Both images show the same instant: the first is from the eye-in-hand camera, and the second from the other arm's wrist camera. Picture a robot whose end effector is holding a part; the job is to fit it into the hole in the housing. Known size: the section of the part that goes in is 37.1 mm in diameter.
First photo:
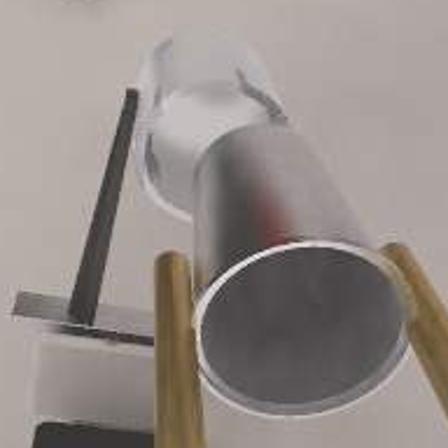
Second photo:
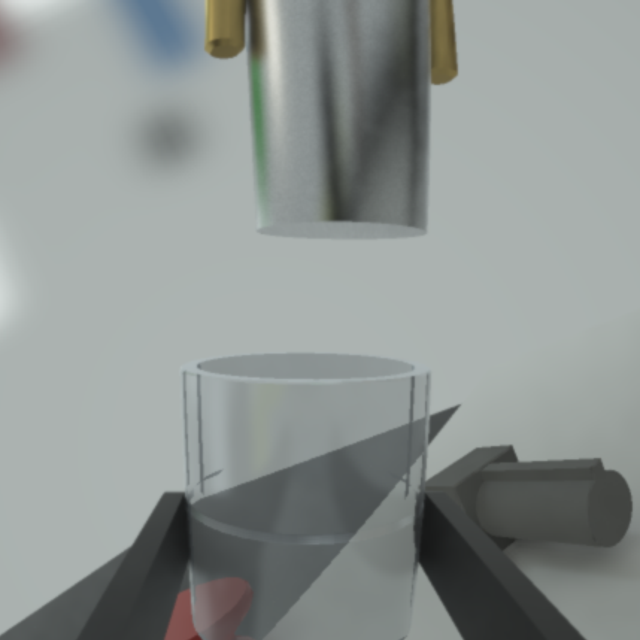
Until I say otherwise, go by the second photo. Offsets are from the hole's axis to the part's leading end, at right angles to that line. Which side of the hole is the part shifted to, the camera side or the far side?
The far side, 8 mm.
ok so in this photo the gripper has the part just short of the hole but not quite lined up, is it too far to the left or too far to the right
too far to the right
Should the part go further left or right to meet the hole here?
left
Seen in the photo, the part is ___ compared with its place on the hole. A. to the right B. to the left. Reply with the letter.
A
